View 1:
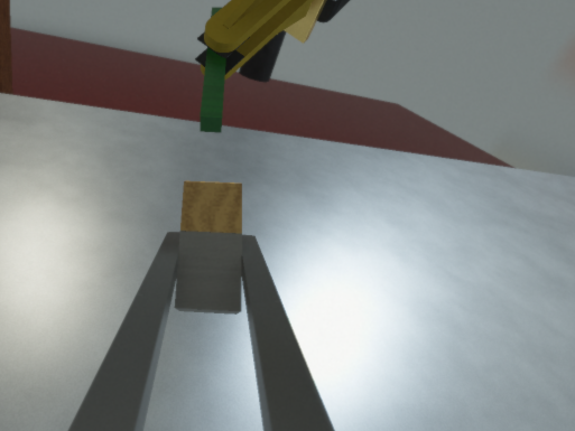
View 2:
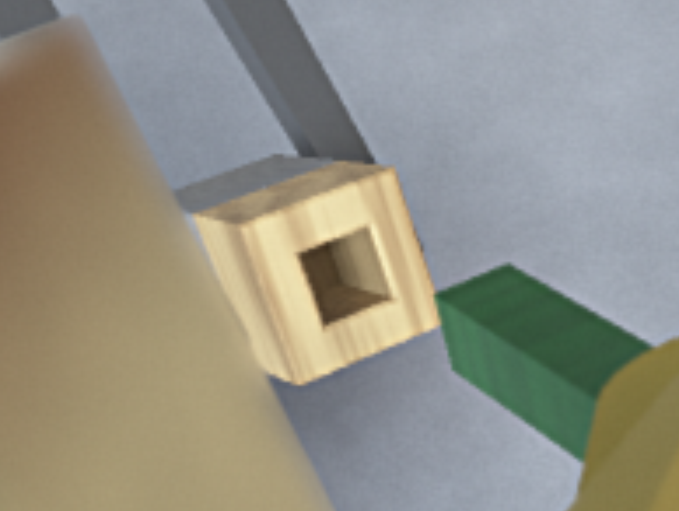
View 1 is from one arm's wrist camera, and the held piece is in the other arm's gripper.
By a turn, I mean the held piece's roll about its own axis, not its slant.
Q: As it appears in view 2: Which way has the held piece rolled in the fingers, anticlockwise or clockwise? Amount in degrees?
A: clockwise, 6 degrees
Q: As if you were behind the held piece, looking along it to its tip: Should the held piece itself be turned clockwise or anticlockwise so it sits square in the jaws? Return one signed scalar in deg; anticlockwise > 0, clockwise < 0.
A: +6
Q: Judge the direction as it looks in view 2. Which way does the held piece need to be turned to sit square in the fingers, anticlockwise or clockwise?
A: anticlockwise
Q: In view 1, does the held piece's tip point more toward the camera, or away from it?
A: toward
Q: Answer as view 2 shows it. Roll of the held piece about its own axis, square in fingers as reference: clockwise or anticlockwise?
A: clockwise
